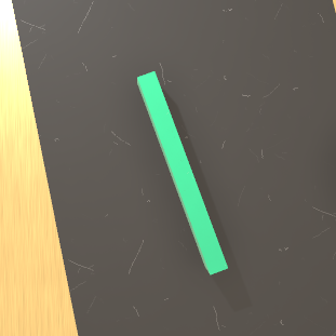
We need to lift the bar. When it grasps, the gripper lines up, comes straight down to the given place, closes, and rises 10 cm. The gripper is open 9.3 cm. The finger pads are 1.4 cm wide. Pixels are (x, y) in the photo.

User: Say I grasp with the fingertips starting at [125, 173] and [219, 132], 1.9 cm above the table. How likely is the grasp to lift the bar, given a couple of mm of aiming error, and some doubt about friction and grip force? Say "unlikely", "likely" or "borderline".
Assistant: likely
